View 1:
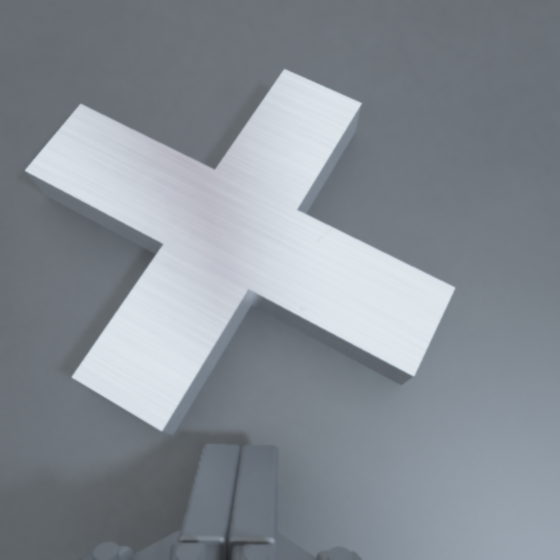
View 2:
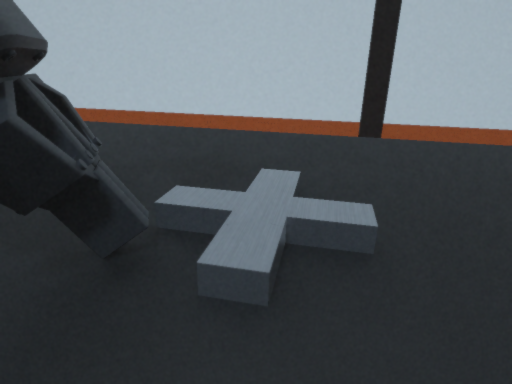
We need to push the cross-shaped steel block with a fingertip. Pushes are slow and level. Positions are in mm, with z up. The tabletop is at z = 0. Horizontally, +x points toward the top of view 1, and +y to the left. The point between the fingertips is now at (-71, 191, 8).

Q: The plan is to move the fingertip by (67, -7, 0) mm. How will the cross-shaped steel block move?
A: It slides, and turns counterclockwise by about 15° (seen from above).
